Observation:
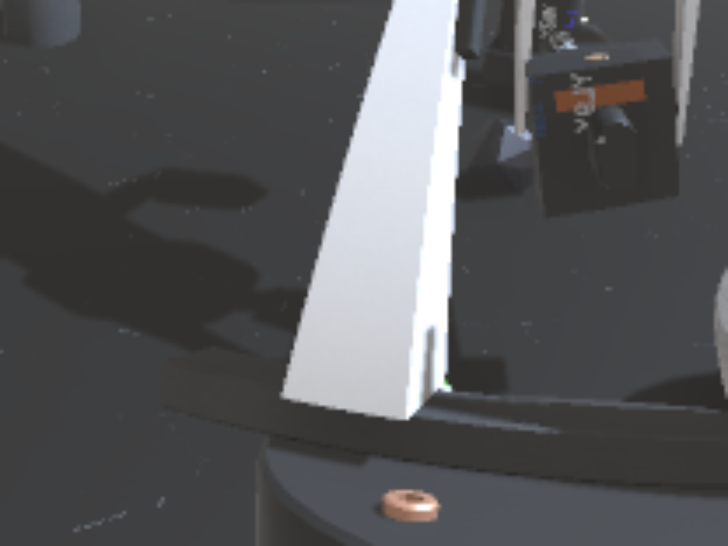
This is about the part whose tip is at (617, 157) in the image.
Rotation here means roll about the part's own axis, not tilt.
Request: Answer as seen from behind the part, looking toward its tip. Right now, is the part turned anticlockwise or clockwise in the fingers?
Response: clockwise
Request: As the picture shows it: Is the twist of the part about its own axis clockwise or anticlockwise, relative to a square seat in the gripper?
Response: anticlockwise
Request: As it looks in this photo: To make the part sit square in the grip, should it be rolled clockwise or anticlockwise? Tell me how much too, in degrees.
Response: clockwise, 13.8 deg
